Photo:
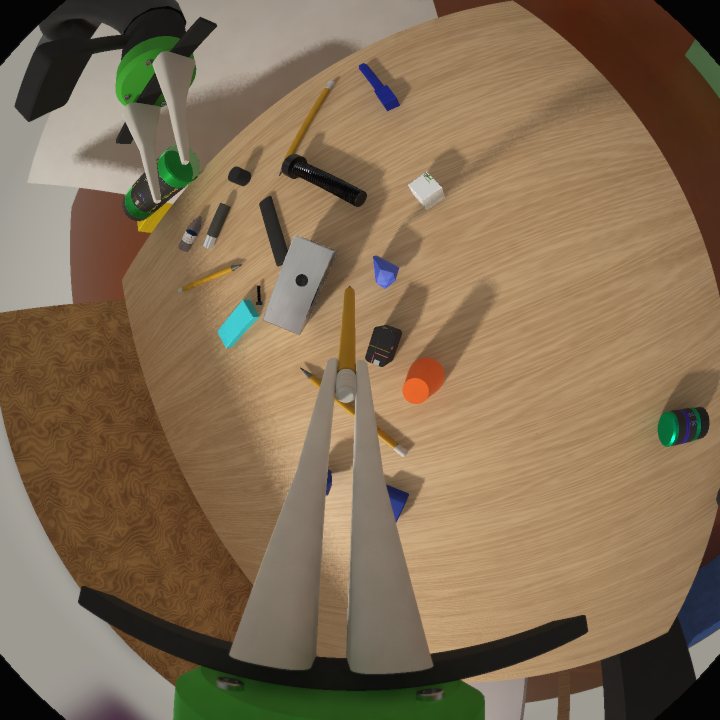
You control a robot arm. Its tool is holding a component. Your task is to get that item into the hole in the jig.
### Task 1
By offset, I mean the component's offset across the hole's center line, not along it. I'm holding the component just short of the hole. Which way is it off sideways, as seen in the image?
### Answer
Right.
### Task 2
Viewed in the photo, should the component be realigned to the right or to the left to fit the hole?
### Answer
Left
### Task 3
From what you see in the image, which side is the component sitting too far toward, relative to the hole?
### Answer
The right
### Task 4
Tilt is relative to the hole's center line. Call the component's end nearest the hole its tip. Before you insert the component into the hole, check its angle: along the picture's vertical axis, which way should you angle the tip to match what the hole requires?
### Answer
Down
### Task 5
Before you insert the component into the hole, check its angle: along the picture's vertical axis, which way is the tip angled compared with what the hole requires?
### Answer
Up
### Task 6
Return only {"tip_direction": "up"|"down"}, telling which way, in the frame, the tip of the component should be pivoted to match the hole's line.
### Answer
{"tip_direction": "down"}
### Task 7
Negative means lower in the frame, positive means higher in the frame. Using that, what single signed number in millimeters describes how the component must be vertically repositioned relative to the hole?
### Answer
+4 mm
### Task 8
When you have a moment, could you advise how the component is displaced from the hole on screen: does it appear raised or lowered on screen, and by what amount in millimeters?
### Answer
Lowered, 4 mm
